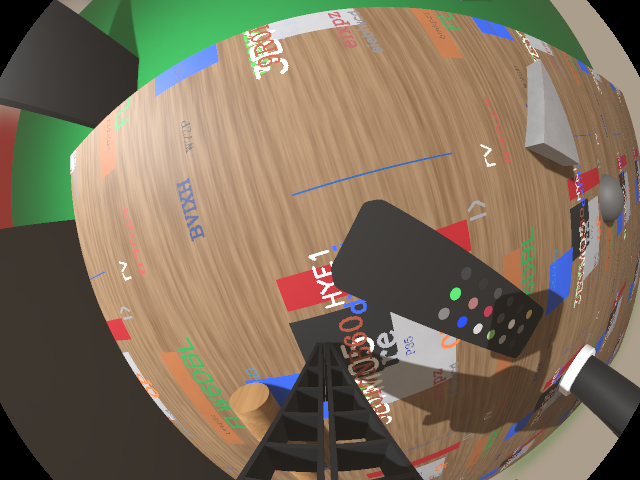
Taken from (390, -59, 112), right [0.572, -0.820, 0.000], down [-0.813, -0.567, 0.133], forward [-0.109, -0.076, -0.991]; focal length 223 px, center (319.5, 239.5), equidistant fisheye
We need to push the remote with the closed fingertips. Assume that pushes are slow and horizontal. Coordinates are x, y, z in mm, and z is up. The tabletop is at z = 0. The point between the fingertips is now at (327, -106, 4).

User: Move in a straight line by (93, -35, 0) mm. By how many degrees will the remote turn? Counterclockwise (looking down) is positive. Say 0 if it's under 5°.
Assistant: -34

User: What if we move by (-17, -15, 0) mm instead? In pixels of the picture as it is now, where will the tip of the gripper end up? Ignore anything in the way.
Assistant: (327, 378)

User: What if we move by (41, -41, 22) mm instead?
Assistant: (437, 350)

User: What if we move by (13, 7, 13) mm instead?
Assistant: (328, 342)

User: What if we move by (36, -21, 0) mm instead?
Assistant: (392, 323)
